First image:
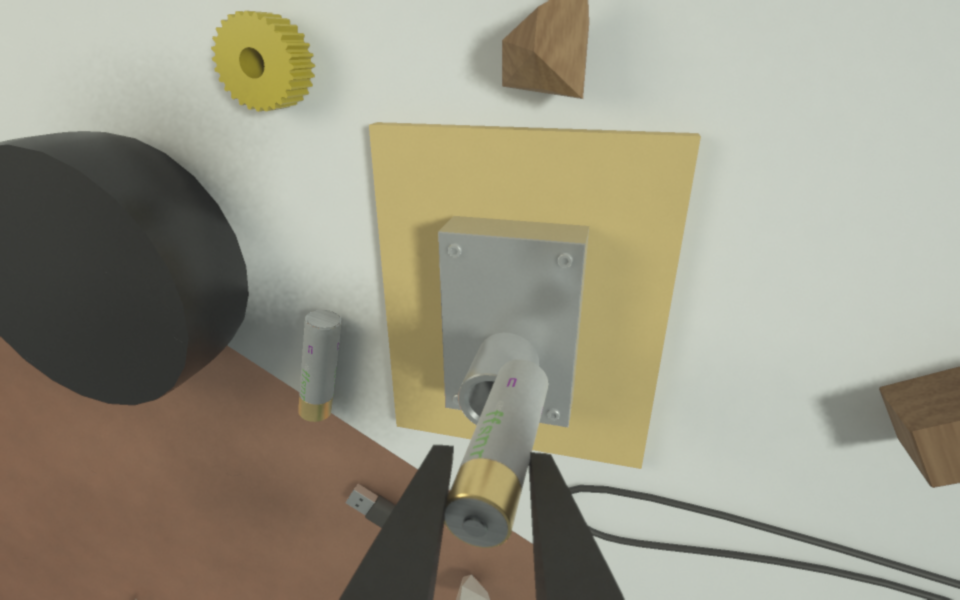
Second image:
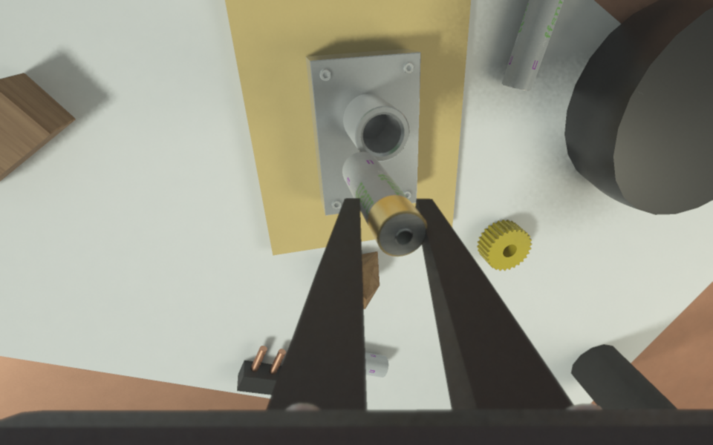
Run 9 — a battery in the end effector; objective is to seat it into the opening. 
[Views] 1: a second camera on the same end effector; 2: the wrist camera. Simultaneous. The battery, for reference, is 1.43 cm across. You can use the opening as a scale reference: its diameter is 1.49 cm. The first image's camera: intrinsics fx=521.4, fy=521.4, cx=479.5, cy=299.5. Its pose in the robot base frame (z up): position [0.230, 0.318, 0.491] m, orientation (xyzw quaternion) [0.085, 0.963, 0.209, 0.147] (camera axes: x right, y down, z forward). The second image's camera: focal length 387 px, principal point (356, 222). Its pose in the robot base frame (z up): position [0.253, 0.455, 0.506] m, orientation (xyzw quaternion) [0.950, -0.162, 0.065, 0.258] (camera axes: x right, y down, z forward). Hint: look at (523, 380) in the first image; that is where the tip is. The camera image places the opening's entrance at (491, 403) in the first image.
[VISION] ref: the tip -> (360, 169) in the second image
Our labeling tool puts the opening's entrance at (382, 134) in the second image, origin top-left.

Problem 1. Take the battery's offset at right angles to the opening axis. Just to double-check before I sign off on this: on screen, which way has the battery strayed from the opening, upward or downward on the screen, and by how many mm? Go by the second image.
Downward, 12.1 mm

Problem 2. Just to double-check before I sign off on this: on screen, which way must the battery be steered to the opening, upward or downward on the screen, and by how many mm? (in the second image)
Upward, 12.1 mm

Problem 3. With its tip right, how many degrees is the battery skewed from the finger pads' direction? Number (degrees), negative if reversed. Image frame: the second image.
-12

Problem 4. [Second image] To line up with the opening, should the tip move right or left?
Right

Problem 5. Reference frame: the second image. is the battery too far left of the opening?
yes

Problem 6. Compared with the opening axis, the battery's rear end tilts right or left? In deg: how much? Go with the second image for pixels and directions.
Right, 1 deg

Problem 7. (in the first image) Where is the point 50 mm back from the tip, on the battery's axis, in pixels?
(475, 523)

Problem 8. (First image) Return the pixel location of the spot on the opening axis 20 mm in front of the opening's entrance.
(474, 449)

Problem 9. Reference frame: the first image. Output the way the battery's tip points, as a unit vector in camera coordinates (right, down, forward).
[0.26, -0.43, 0.87]

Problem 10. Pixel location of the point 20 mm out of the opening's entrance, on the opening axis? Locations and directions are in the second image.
(398, 151)

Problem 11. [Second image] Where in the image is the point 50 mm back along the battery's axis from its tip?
(402, 235)

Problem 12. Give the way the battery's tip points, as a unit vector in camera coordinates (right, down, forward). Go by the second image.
[-0.22, -0.47, 0.86]

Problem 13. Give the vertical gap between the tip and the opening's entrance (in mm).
2.4 mm

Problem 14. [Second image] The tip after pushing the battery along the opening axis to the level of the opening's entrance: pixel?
(359, 167)

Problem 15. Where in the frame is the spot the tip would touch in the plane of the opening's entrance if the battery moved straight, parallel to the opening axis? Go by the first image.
(524, 375)

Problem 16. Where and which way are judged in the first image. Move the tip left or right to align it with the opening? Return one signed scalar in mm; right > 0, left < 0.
-6.3

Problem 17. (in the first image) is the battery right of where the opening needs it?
yes

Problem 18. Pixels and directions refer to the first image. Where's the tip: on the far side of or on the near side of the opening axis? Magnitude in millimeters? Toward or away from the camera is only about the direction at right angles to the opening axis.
Near side, 13.7 mm

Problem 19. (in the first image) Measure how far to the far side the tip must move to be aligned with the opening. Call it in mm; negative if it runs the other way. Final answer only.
+13.7
